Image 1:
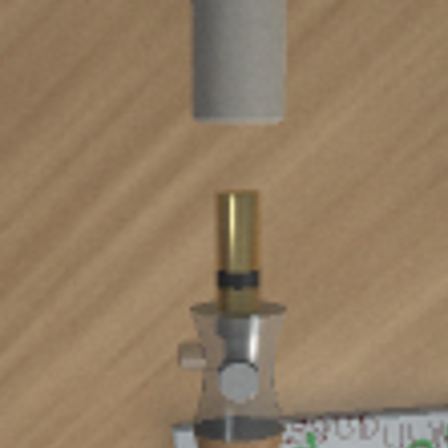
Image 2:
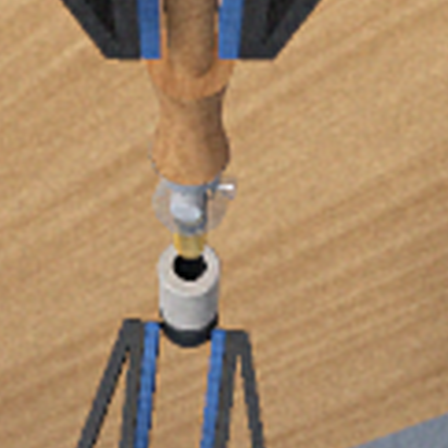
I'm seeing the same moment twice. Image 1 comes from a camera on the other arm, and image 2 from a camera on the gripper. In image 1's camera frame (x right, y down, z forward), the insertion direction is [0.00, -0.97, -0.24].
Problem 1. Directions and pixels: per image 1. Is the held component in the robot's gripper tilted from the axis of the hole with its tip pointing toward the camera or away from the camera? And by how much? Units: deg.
0 degrees
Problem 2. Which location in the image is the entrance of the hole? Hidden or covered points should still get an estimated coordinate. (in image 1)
(238, 121)
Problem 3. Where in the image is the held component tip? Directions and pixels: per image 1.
(237, 191)
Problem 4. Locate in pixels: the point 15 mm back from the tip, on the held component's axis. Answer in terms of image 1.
(238, 326)
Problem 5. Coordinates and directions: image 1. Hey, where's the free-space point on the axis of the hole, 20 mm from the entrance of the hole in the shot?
(238, 303)
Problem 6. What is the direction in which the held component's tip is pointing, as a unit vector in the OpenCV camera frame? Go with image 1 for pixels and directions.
[0.00, -0.97, -0.24]
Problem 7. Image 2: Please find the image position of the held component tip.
(190, 244)
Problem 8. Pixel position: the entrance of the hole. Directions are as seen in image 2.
(189, 266)
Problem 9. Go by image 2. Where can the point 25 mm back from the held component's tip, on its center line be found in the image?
(190, 158)
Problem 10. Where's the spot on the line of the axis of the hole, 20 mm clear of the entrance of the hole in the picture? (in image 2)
(190, 204)
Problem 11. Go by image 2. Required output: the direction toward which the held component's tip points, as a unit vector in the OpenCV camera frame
[0.01, 0.32, 0.95]
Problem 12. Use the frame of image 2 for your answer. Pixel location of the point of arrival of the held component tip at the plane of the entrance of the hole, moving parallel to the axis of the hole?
(189, 266)
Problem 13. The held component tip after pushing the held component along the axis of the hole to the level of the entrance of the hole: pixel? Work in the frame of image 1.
(237, 120)
